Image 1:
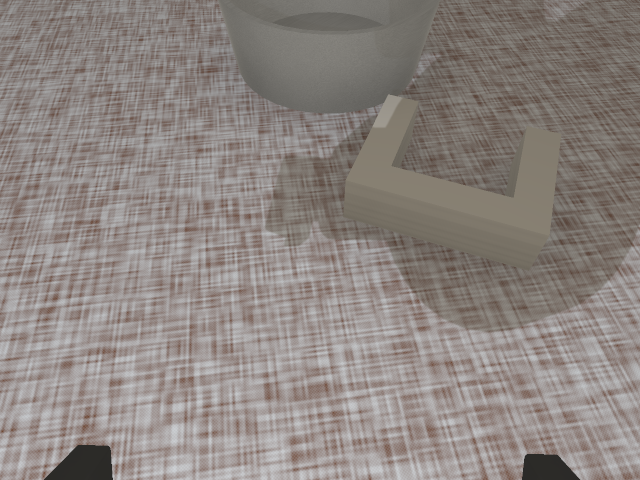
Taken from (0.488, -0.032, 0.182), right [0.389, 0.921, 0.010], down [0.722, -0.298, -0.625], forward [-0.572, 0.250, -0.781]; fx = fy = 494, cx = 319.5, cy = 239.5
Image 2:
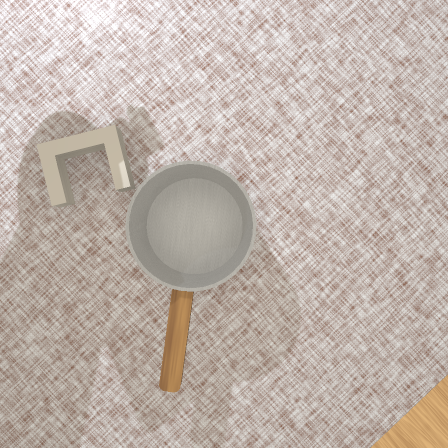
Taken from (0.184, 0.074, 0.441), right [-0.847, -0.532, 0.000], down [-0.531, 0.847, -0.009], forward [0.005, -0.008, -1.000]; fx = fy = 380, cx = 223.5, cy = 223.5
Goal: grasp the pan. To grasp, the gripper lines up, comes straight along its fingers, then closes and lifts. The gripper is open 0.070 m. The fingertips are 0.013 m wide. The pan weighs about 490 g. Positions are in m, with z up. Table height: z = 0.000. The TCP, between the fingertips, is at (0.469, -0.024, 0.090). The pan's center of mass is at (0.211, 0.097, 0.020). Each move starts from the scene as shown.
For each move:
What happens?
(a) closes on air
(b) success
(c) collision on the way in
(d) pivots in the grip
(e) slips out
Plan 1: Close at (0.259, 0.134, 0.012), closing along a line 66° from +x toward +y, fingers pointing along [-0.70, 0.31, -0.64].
c
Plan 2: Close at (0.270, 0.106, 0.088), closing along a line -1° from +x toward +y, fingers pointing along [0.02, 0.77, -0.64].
a
